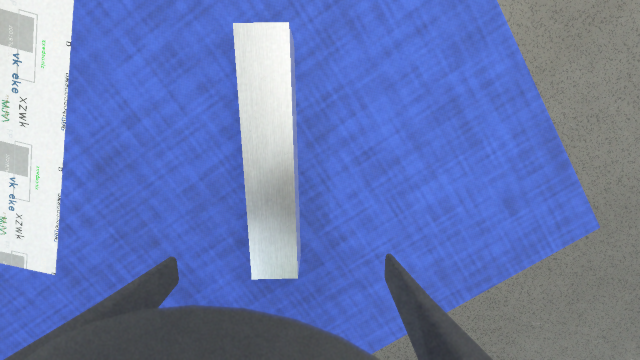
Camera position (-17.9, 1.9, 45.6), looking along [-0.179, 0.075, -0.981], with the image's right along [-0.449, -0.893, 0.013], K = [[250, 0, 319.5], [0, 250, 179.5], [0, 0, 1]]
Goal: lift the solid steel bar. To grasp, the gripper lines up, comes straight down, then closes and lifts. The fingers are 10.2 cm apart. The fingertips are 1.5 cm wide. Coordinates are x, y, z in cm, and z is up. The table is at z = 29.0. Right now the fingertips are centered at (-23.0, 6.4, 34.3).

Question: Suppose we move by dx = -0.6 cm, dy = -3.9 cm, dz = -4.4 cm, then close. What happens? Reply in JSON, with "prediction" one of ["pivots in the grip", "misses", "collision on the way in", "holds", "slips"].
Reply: {"prediction": "collision on the way in"}

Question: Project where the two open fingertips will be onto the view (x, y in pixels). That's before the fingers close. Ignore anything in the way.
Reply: (270, 216) and (424, 214)
